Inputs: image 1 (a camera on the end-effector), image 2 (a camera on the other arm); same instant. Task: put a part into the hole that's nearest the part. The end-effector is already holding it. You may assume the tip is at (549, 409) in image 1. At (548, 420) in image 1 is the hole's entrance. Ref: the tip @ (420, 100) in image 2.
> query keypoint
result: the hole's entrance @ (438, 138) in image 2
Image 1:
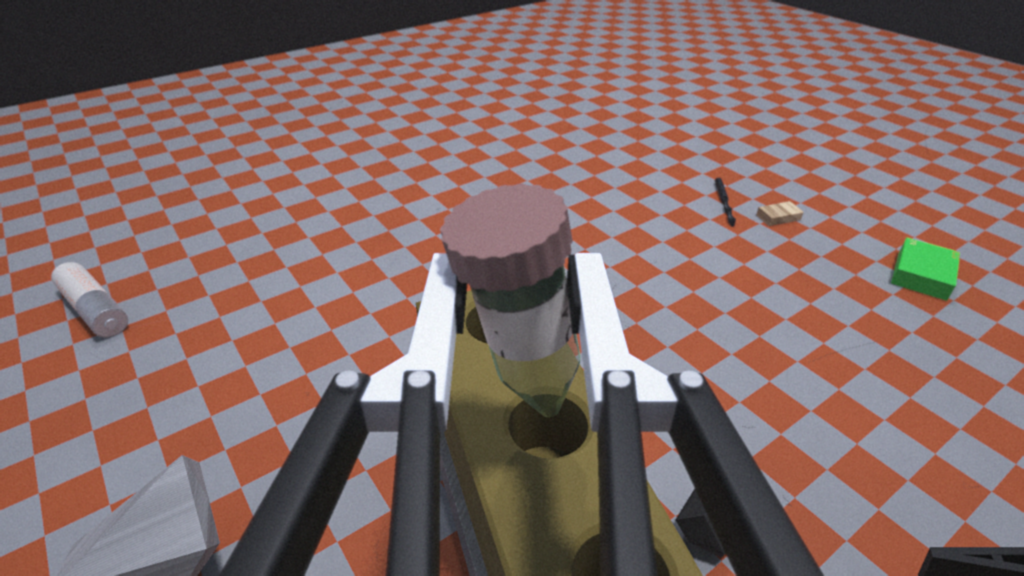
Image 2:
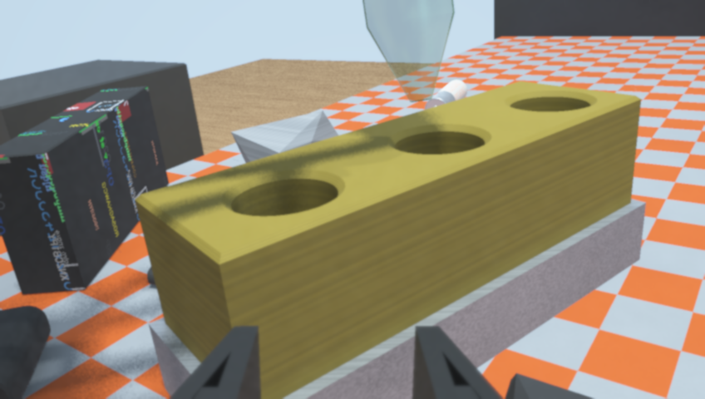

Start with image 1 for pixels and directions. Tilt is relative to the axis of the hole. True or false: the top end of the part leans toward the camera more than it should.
True
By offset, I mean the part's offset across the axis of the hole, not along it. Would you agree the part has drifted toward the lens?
Yes
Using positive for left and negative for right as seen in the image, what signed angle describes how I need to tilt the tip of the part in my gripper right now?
11.1°
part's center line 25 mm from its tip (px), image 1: (537, 358)
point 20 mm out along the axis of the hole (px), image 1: (550, 382)
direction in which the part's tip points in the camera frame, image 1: [0.19, 0.75, 0.63]
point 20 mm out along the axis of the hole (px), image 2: (436, 75)
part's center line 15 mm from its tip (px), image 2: (414, 50)
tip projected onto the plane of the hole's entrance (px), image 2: (422, 140)
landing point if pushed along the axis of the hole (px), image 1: (548, 433)
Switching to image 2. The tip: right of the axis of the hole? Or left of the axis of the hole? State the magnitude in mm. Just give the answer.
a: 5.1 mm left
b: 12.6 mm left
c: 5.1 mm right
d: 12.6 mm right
a
